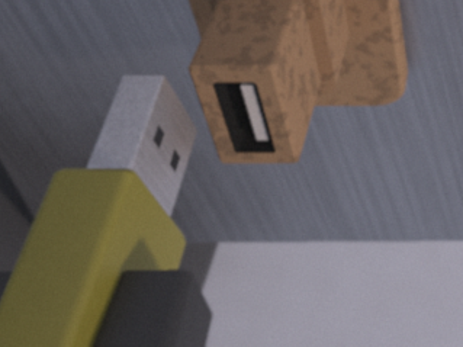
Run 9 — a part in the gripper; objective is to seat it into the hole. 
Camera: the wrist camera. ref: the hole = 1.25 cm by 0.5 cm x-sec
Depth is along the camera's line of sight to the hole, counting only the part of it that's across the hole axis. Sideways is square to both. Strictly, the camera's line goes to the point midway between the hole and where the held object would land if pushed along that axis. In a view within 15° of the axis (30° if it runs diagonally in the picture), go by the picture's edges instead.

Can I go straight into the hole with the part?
No. Tilt the part's rear end 4.3° left and 9.5° to the near side, pivoting on its tip. Shift the part 9 mm right. Then push it straight in.

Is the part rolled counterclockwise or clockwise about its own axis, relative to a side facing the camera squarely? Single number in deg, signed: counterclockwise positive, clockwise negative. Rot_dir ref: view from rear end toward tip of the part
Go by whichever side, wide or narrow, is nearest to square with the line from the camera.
27.3
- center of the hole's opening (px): [245, 119]
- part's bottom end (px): [162, 102]
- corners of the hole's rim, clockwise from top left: [211, 82], [256, 82], [276, 153], [234, 153]
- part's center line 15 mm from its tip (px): [116, 233]
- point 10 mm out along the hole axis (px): [219, 192]
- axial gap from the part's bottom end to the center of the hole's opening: 1 mm
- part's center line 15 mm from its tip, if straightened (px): [108, 220]
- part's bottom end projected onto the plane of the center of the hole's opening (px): [166, 94]
